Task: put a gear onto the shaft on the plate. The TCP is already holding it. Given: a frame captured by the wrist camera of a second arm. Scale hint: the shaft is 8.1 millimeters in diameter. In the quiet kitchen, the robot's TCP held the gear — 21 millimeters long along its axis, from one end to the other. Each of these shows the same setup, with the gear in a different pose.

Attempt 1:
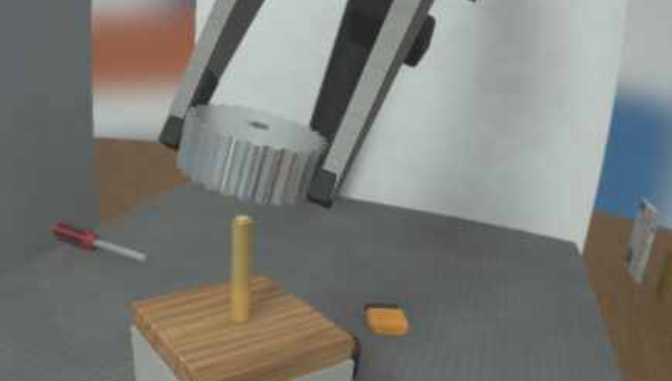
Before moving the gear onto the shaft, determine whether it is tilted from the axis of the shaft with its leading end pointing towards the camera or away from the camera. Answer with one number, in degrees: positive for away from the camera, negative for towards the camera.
6

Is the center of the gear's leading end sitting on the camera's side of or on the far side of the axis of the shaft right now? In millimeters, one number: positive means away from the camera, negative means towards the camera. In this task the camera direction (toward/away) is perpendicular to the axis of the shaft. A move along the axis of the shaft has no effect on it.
2
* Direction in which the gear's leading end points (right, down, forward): [-0.26, 0.80, 0.53]
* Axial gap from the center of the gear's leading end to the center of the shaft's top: 17 mm

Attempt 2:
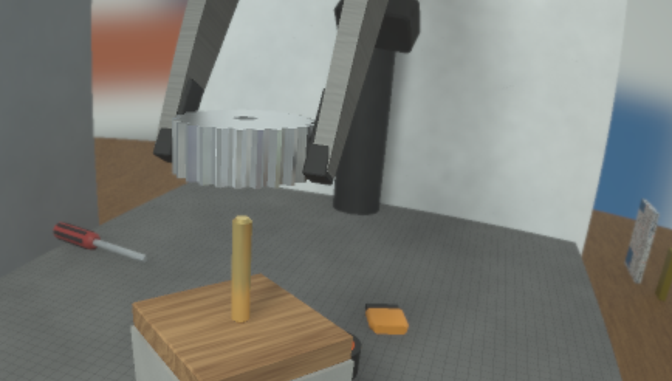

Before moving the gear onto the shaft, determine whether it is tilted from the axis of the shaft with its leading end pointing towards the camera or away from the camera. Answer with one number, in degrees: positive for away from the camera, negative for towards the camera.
0

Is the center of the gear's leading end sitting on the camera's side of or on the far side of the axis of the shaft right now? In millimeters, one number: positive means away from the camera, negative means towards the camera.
0
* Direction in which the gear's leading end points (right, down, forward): [-0.05, 0.88, 0.47]
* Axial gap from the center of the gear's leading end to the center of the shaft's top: 20 mm

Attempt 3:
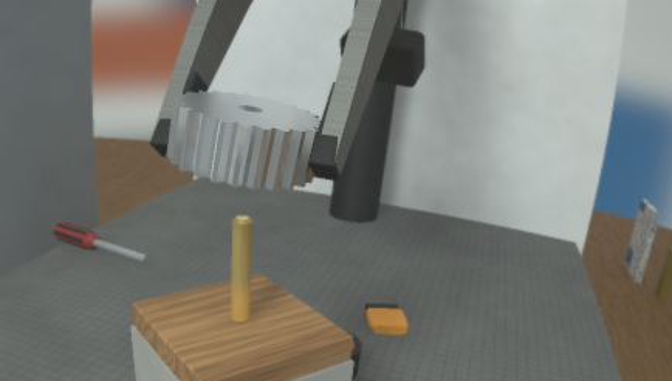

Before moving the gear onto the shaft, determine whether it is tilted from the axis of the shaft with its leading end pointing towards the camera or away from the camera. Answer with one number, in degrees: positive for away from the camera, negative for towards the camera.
5

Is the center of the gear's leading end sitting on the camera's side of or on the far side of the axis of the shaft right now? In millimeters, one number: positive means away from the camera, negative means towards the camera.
-10
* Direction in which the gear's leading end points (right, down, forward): [-0.20, 0.82, 0.53]
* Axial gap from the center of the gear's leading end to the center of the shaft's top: 25 mm

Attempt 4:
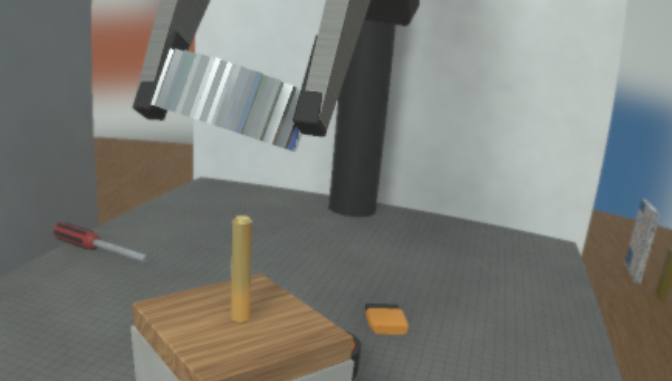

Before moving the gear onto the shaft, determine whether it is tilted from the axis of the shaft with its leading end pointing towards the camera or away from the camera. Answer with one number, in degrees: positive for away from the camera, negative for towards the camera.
-8

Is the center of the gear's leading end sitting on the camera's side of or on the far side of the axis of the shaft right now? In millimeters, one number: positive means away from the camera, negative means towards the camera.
-11
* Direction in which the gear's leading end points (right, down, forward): [-0.34, 0.89, 0.29]
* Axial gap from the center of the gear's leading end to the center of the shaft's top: 38 mm
